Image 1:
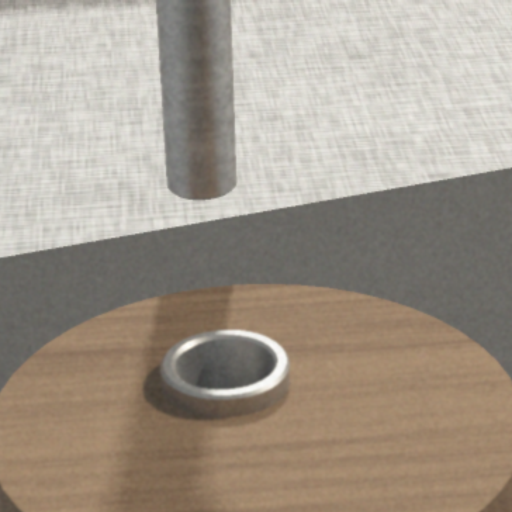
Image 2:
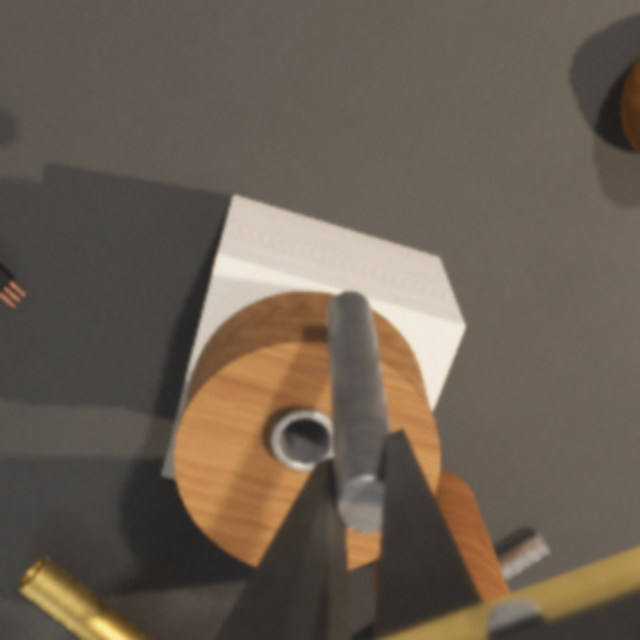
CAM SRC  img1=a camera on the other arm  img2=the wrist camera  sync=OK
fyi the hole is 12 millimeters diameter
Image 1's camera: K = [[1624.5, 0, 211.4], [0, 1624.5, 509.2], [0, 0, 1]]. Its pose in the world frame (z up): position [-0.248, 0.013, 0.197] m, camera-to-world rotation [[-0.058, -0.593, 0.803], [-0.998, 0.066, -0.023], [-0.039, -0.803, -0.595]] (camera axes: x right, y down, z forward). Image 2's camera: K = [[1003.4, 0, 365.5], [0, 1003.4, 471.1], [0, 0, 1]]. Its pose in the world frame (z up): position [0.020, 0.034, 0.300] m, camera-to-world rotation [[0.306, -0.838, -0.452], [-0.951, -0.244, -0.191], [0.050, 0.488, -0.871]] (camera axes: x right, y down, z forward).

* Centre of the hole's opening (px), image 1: (224,361)
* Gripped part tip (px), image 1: (201,186)
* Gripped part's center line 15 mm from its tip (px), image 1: (196,79)
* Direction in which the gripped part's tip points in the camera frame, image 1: [0.04, 0.80, 0.60]
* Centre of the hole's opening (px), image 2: (304,442)
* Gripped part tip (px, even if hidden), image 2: (349,311)
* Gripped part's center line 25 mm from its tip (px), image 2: (354,358)
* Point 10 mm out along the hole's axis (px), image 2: (304,463)
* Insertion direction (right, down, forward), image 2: [-0.05, -0.49, 0.87]
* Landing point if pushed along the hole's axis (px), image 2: (348,301)
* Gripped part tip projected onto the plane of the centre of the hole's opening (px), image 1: (203,228)
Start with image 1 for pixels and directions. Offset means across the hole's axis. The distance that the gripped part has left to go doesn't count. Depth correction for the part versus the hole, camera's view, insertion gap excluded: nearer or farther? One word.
nearer
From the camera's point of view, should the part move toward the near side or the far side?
Toward the near side.
